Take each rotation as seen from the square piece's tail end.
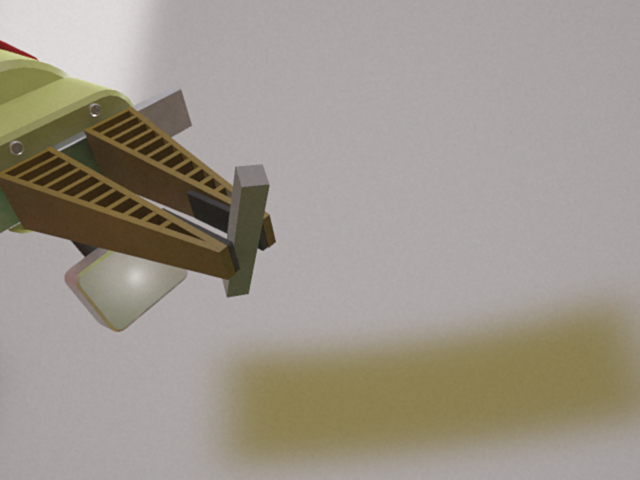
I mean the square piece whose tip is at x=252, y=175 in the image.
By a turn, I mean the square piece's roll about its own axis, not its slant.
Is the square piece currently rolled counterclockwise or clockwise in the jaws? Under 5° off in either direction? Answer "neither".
Counterclockwise
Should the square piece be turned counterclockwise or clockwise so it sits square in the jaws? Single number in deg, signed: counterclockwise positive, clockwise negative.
-32
